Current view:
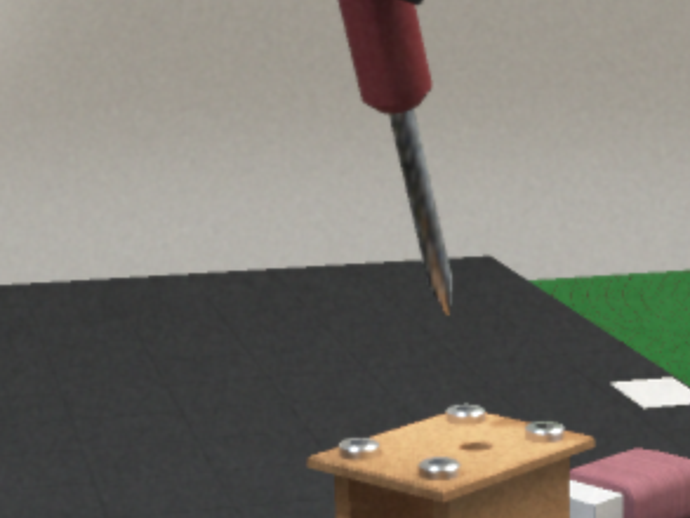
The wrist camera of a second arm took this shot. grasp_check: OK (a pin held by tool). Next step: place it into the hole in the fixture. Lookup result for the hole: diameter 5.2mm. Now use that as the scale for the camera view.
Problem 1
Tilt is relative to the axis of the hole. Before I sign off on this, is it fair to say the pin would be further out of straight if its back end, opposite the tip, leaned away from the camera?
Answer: No

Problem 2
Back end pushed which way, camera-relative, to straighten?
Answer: Away from the camera.

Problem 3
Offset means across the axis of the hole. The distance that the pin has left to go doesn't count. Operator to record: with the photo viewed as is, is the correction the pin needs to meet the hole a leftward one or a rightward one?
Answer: Rightward

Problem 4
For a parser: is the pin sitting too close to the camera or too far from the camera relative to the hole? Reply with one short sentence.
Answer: It is too far from the camera.

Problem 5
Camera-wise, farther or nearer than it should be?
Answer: Farther

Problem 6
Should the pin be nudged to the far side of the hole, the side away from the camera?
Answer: No

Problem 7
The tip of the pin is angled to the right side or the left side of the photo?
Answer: It is angled to the right side.

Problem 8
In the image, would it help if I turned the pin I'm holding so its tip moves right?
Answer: No

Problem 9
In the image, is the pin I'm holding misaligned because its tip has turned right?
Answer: Yes
